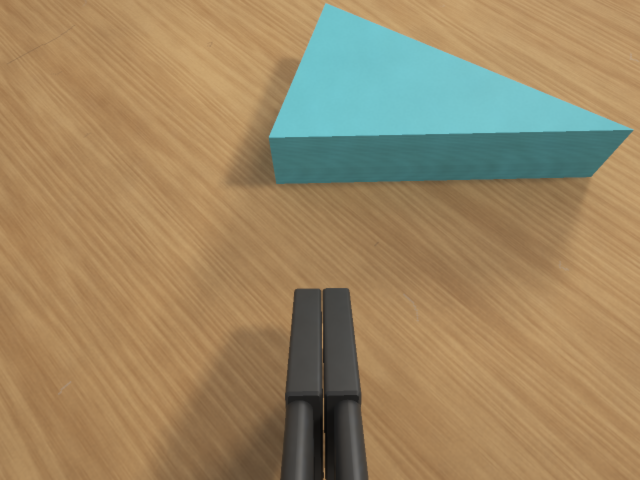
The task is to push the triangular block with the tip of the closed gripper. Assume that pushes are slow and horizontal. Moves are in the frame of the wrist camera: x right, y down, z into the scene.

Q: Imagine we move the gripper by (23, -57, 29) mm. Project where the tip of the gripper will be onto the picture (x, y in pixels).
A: (397, 122)

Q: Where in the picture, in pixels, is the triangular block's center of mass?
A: (398, 111)

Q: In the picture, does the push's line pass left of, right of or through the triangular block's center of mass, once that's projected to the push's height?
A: Through it

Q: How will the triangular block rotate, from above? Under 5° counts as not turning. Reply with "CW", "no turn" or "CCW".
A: no turn

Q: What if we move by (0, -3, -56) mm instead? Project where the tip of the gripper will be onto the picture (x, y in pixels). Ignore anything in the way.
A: (324, 393)
